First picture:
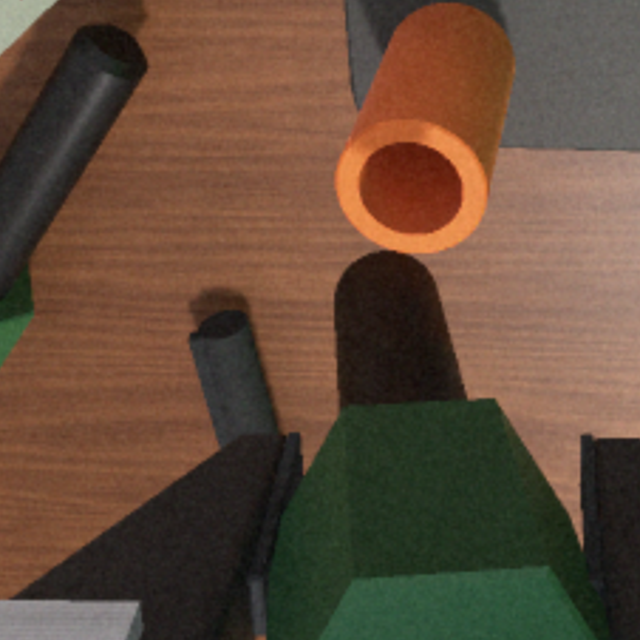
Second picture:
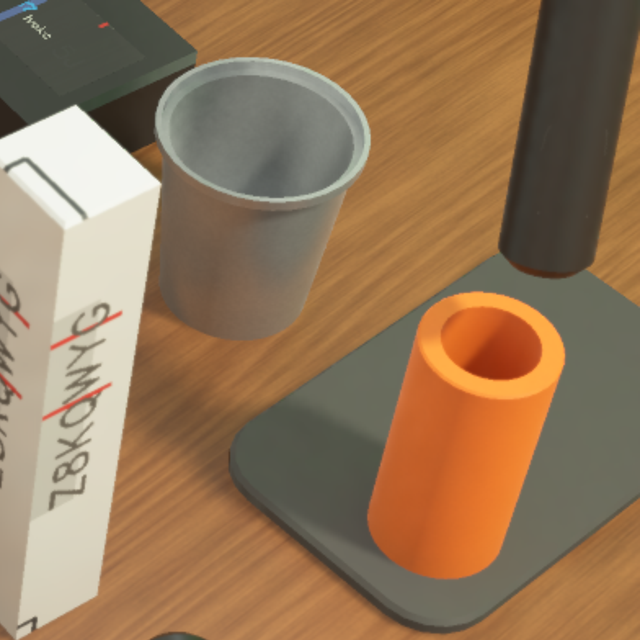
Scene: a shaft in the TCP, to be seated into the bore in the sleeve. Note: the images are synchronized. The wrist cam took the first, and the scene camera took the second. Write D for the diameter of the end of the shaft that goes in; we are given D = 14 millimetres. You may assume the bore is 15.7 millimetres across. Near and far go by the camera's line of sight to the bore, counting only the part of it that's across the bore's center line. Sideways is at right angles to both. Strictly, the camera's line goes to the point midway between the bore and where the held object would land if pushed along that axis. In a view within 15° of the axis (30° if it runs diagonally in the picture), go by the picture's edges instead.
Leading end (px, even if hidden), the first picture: (385, 296)
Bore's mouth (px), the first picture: (410, 189)
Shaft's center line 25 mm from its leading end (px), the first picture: (396, 367)
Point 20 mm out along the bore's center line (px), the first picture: (386, 264)
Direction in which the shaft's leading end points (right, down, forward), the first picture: [-0.09, -0.17, 0.98]
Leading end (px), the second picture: (543, 264)
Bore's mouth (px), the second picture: (491, 343)
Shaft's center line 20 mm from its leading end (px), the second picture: (567, 137)
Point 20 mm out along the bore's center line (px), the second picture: (519, 250)
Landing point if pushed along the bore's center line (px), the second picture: (512, 360)
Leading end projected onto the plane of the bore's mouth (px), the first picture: (410, 216)

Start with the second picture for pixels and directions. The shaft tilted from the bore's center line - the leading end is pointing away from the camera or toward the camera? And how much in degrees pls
Toward, 19°

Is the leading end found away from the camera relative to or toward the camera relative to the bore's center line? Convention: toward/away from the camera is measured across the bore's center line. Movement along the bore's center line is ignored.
Toward

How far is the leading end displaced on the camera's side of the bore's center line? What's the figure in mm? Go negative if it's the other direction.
2.4
